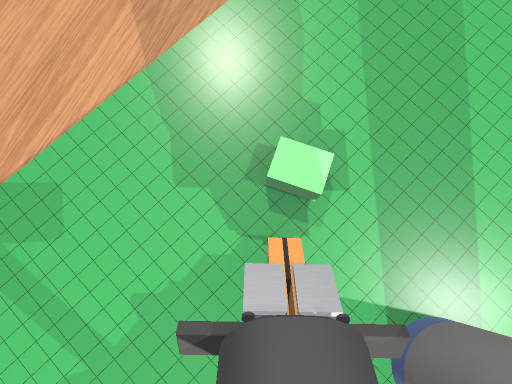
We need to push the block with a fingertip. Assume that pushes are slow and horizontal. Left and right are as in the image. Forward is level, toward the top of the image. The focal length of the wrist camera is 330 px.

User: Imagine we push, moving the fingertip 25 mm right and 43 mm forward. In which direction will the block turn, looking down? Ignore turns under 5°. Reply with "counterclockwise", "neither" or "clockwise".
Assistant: counterclockwise

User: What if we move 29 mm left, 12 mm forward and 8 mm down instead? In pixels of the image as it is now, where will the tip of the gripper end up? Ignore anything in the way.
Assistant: [228, 228]

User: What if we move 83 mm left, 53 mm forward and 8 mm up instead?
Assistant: [125, 147]
